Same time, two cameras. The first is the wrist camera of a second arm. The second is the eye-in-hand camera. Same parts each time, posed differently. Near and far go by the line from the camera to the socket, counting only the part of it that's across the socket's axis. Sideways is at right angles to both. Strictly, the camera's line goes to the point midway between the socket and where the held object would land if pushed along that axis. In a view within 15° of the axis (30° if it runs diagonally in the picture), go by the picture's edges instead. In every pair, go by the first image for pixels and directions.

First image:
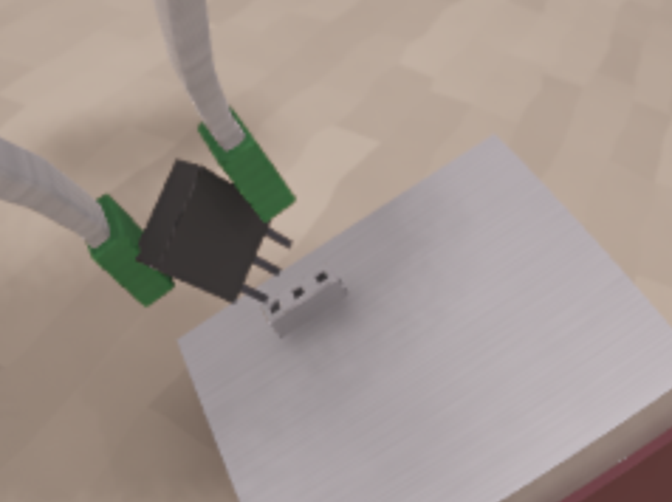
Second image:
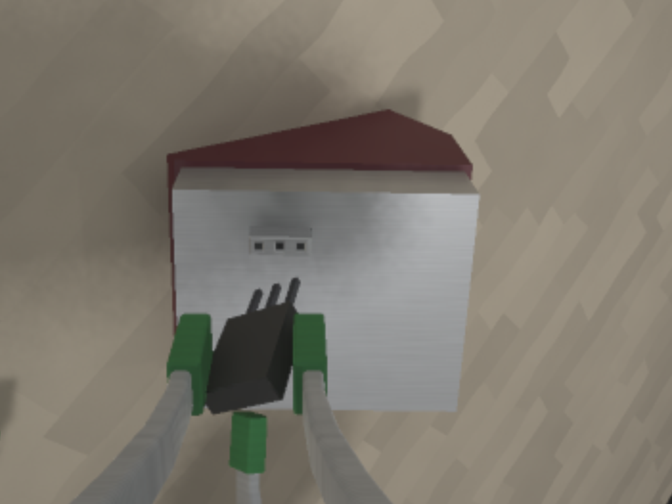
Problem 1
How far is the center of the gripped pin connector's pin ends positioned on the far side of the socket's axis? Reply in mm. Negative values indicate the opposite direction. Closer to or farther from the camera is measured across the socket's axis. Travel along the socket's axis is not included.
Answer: -3
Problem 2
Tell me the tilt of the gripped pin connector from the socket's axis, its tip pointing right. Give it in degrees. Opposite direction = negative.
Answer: +14
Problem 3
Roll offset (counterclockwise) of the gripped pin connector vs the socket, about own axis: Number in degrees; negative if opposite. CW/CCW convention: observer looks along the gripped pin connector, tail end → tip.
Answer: +31
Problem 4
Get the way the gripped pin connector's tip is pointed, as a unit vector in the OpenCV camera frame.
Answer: [0.55, 0.23, 0.80]

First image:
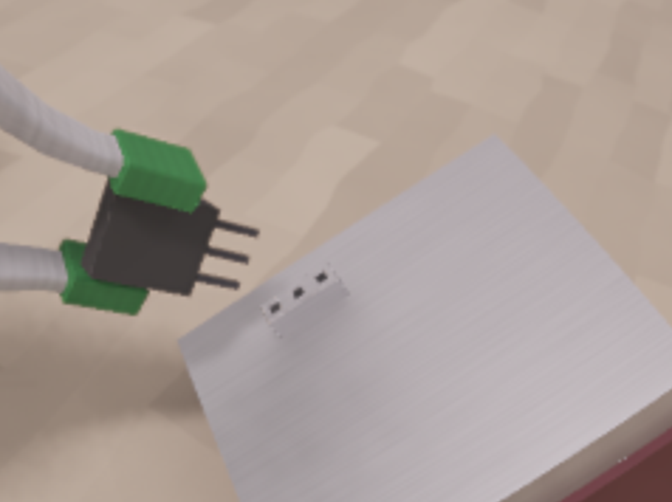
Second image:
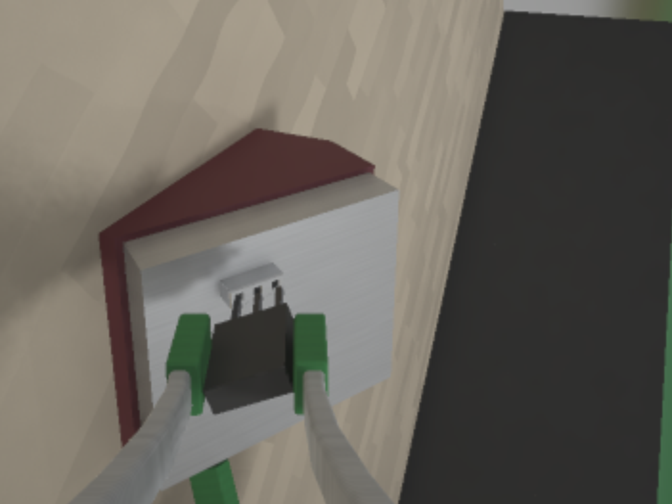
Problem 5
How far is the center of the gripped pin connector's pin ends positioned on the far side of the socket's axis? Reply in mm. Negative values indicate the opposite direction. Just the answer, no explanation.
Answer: +6
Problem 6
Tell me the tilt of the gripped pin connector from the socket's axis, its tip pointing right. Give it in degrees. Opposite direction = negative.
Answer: +31
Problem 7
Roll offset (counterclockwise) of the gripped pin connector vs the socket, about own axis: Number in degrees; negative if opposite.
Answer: +19
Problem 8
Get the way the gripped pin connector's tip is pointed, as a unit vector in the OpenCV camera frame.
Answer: [0.82, 0.14, 0.56]

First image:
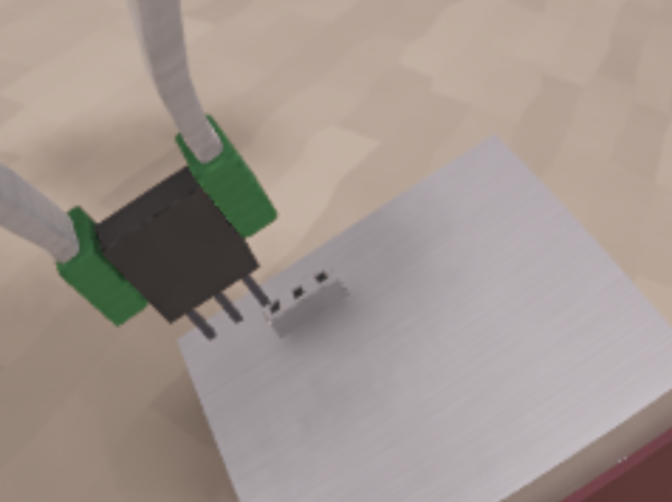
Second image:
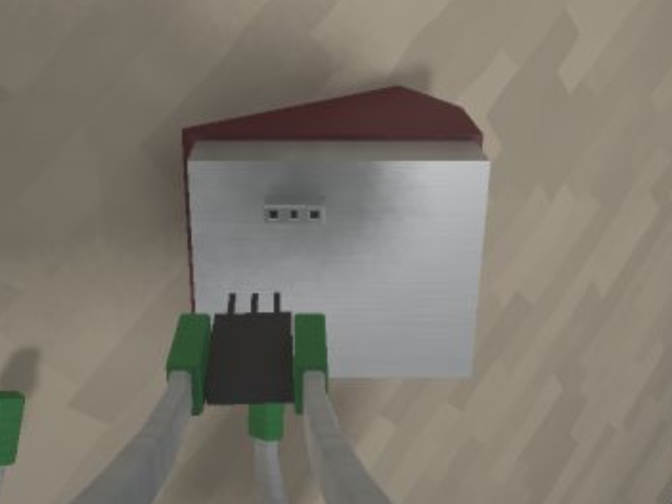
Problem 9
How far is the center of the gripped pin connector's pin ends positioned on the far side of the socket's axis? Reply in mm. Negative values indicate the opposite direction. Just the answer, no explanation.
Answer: -10
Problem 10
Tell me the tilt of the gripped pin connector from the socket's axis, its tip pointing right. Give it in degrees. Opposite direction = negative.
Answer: -2
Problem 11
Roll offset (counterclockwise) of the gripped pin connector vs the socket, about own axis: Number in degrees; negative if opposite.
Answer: +1
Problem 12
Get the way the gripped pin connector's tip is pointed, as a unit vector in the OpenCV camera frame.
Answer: [0.41, 0.51, 0.76]
